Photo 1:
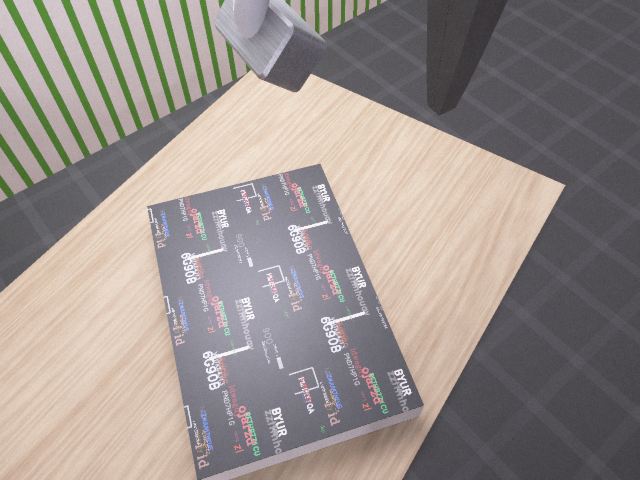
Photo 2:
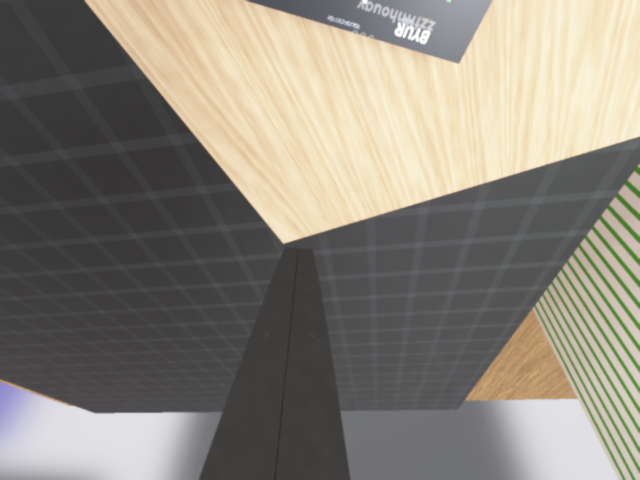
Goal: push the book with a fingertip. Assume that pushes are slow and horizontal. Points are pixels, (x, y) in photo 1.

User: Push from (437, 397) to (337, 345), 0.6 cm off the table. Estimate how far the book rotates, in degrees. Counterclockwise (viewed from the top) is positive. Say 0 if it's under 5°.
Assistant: -14
